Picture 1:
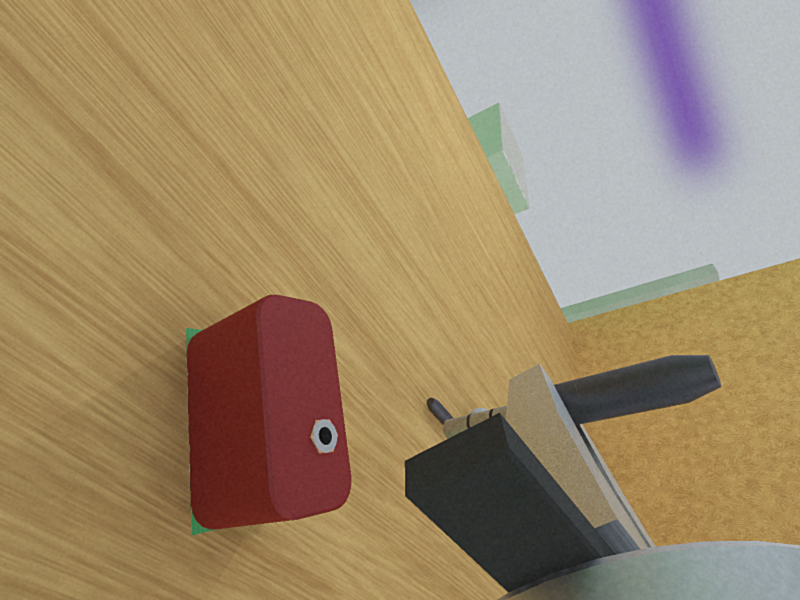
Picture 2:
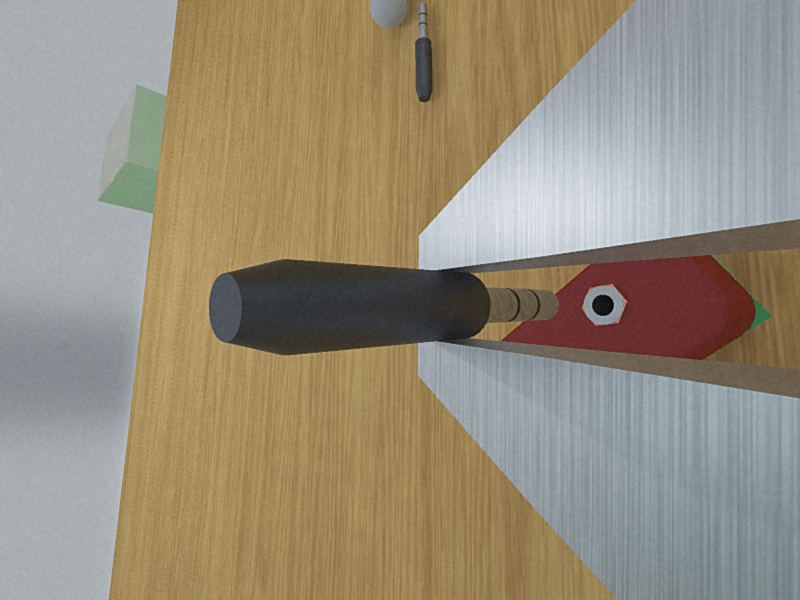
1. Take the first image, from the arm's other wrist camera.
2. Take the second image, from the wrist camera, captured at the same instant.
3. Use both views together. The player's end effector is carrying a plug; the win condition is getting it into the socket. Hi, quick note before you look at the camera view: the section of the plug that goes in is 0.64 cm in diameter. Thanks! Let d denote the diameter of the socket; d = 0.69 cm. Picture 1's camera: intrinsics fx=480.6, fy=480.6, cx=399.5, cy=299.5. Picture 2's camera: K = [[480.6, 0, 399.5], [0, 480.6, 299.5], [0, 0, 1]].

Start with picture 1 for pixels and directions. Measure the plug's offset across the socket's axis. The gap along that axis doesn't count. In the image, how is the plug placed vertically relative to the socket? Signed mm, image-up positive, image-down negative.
-7.6 mm
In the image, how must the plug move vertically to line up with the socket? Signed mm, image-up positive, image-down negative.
+7.6 mm
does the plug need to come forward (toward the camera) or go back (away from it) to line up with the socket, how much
back, 7.5 mm
